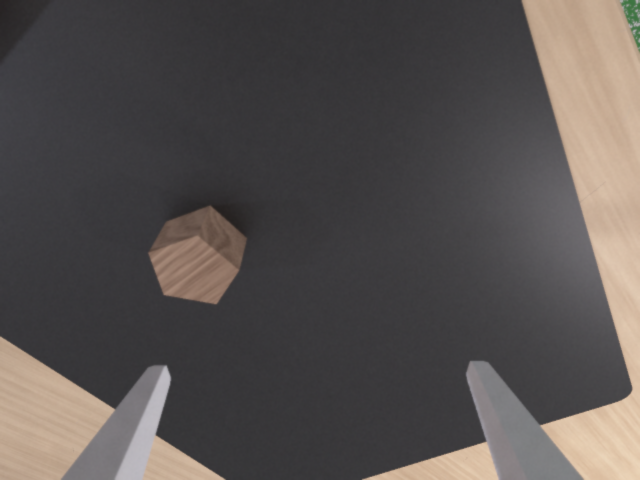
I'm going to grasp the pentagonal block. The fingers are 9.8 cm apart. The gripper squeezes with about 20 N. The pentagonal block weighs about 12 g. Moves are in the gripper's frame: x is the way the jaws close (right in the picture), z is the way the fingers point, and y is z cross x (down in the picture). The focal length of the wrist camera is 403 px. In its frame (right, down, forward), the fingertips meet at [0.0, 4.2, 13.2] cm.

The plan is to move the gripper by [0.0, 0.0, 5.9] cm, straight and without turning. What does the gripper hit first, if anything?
The pentagonal block

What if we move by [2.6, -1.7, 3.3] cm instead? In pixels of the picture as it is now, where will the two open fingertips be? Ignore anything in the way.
[256, 266] and [520, 262]

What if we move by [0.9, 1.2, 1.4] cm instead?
[212, 359] and [474, 355]

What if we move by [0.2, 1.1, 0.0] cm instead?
[182, 391] and [468, 387]

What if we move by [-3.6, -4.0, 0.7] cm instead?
[18, 263] and [362, 259]

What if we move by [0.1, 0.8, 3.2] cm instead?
[198, 319] and [441, 315]

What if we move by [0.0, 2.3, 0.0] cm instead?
[182, 411] and [455, 407]

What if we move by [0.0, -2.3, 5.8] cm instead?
[198, 219] and [435, 216]
